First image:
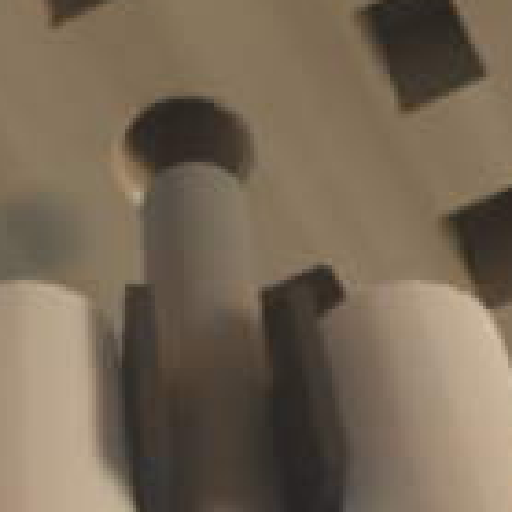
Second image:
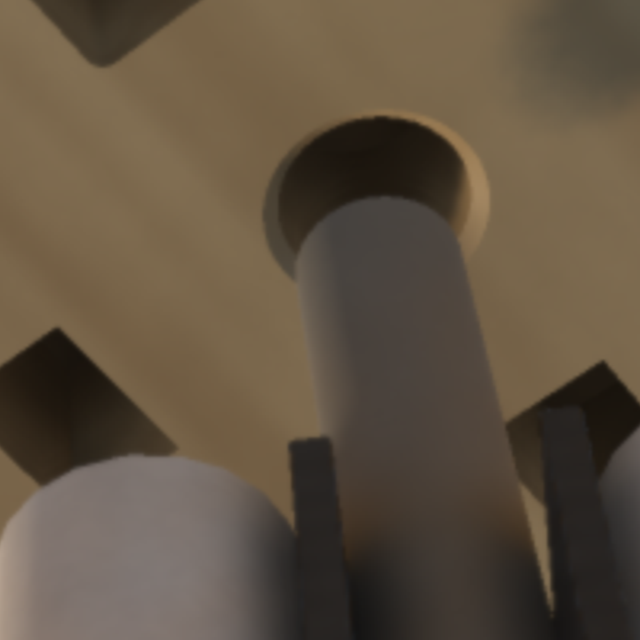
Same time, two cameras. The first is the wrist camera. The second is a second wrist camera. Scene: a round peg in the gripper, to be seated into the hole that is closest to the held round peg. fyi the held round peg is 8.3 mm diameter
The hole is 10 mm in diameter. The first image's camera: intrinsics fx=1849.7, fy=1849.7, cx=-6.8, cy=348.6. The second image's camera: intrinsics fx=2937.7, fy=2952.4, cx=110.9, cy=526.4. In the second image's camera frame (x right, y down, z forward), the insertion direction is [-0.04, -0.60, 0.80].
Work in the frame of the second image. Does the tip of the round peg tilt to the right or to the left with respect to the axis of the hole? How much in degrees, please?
0 deg
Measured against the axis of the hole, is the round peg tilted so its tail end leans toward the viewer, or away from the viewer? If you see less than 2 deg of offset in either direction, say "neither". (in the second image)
neither
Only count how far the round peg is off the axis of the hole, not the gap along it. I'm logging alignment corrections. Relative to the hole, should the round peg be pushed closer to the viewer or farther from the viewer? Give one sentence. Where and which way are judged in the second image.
It should be pushed farther from the viewer.
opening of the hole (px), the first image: x=182, y=156
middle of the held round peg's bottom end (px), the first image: x=192, y=207
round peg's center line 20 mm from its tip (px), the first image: x=207, y=362
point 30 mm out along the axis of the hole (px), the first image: x=203, y=383
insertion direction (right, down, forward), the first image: [0.04, -0.60, 0.80]
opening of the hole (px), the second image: x=376, y=210
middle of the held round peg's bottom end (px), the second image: x=379, y=270
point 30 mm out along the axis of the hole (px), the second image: x=451, y=570
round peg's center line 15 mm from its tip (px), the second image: x=414, y=446
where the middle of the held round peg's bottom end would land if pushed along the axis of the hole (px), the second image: x=365, y=200
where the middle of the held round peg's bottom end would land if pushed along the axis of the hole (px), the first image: x=188, y=163
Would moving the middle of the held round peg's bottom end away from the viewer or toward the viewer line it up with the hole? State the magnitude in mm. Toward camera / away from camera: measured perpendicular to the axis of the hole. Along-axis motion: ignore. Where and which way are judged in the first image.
toward, 0.7 mm
